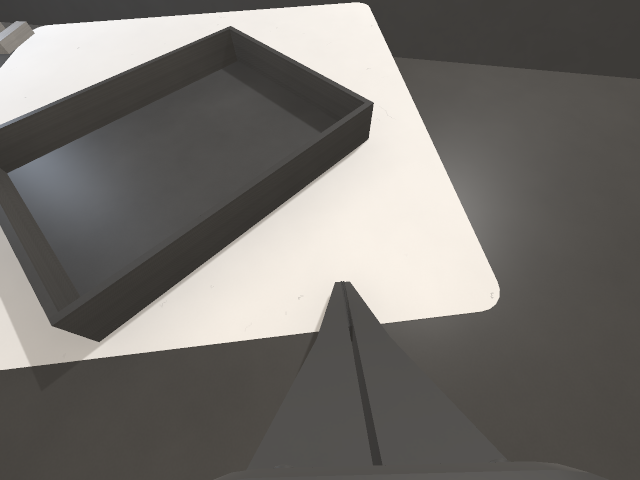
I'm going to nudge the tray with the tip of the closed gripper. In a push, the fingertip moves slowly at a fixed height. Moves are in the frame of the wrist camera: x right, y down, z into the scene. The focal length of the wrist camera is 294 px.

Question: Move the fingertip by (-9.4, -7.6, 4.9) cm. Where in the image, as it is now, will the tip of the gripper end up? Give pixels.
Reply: (197, 162)

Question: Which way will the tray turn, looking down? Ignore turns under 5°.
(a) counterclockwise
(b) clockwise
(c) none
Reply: c
